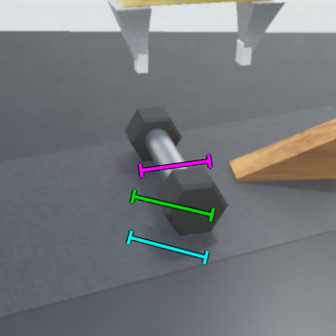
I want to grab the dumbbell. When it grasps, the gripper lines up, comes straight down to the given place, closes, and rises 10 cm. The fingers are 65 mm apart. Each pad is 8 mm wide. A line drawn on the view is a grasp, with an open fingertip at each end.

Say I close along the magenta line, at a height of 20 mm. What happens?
It's held firmly, and lifts cleanly.
